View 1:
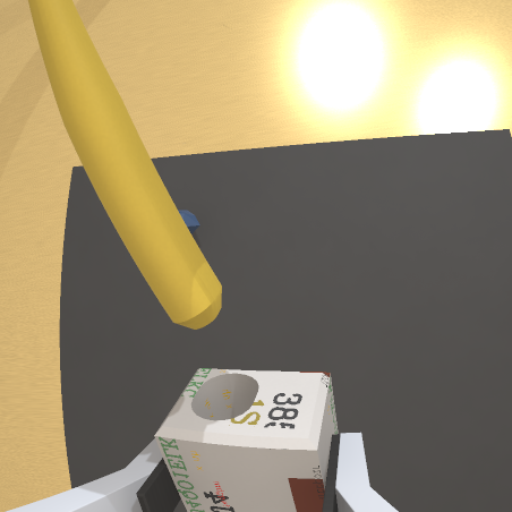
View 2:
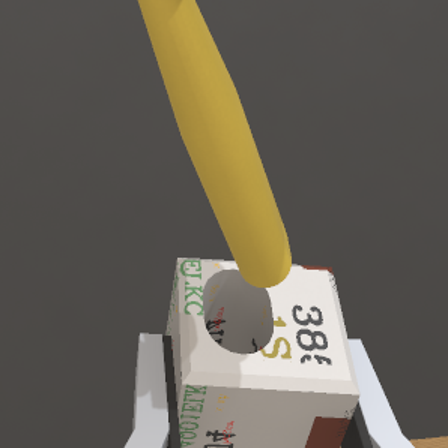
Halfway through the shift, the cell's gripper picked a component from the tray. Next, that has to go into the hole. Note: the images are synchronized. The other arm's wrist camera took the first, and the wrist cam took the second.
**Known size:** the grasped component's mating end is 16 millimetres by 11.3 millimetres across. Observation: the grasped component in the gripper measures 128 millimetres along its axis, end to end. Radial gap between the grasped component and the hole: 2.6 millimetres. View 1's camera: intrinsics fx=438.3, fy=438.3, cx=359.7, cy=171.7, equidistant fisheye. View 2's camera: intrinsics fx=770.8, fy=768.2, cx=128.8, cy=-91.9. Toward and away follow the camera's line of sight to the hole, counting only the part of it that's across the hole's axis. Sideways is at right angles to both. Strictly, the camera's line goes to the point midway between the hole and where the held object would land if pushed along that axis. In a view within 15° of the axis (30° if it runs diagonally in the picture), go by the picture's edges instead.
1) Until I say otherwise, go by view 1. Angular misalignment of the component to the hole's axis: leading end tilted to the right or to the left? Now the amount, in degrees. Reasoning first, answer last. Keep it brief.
Leading end at [206, 317]
50 mm back along its center line: [95, 115]
If it were straight, that would be at [175, 88]
The difference has a component of 83.7 px to the left
At about 4.63 px/mm, that's 83.7 / 4.63 = 18.1 mm
Its rear end leans asin(18.1 / 50) = 21° that way, so its leading end points to the right
Answer: 21° right
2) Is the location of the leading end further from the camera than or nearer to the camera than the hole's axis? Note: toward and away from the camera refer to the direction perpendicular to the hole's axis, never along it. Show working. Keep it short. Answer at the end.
View 1: leading end at [206, 317], hole at [225, 395]
View 2: leading end at [266, 261], hole at [237, 309]
Let g be the gap along the axis, d the offset away from view 1's camera, and s the offset to the right in view 1
s ≈ 0.0 mm
In view 1 it looks 18.0 mm out along the axis: 0.82 g + 0.57 d = 18.0
In view 2 it looks 3.7 mm across the axis (right is positive): -0.68 d + 0.73 s = 3.7
Solving: g = 25.7 mm, d = -5.4 mm
Answer: nearer
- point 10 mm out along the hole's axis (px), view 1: [217, 363]
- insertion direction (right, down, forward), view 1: [0.07, 0.99, 0.14]
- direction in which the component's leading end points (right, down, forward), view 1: [0.43, 0.88, 0.20]
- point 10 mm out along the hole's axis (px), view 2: [243, 283]
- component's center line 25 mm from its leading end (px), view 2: [240, 194]
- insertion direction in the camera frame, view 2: [-0.06, 0.86, 0.50]
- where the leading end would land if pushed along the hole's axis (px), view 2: [249, 330]
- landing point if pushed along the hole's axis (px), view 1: [228, 407]
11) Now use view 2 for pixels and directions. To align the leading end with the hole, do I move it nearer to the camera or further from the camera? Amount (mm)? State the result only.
4.1 mm further
